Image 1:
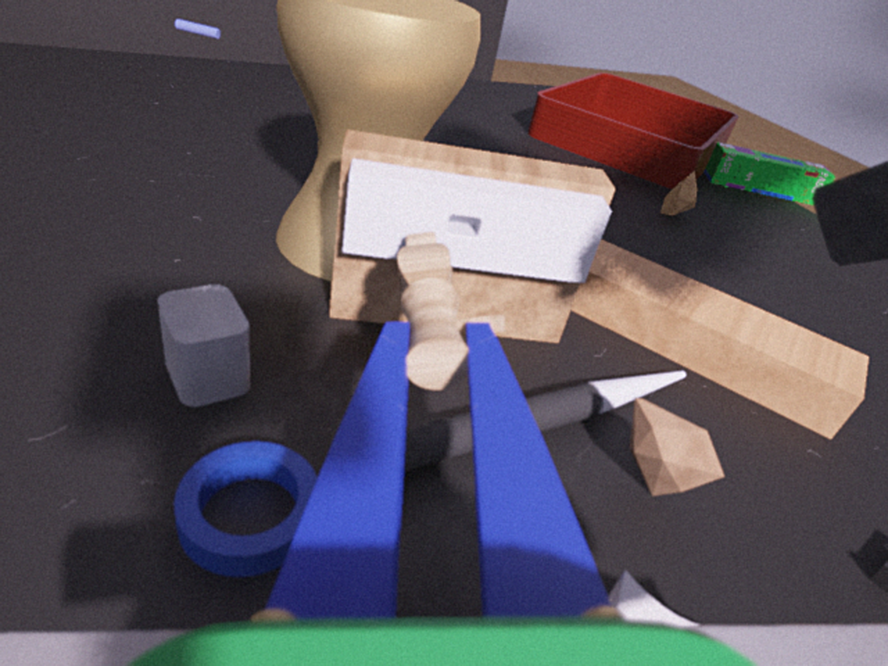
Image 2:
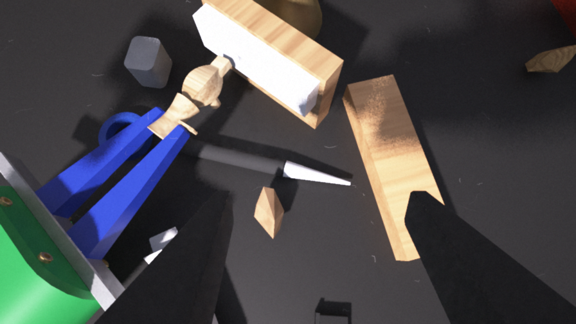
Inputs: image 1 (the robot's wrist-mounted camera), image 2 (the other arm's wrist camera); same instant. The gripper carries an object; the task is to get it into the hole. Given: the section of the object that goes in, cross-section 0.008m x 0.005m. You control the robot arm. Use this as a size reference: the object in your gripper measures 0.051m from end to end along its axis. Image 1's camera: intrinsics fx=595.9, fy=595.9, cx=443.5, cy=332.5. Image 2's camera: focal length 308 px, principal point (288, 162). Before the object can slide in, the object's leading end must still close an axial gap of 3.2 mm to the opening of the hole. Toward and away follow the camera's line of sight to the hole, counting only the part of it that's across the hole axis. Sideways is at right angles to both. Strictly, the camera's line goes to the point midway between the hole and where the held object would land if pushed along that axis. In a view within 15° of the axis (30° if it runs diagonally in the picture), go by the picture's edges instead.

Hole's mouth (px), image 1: (463, 226)
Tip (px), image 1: (421, 240)
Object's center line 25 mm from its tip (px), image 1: (428, 292)
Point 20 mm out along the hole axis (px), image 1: (470, 264)
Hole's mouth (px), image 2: (244, 63)
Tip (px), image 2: (225, 60)
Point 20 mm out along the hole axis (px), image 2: (218, 91)
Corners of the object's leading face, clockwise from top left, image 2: (218, 54), (229, 59), (232, 66), (221, 61)
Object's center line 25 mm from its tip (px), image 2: (194, 96)
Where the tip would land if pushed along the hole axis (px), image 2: (229, 56)
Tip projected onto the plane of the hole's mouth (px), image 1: (421, 234)
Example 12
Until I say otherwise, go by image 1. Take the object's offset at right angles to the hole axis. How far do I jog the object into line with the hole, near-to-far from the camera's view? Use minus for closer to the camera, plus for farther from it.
-1 mm
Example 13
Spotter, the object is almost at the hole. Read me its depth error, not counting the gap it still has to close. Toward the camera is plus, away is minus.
-1 mm
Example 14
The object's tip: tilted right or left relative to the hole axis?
Left
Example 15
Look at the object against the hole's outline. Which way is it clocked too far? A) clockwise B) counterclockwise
B
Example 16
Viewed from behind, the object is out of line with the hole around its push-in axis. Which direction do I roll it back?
Clockwise
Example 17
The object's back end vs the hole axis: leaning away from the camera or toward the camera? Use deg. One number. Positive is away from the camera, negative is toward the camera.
1
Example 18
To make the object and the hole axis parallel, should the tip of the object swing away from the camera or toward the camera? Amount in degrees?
1° away
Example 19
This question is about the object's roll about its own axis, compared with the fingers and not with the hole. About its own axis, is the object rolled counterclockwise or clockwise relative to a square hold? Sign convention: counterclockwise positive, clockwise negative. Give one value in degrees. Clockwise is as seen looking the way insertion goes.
5
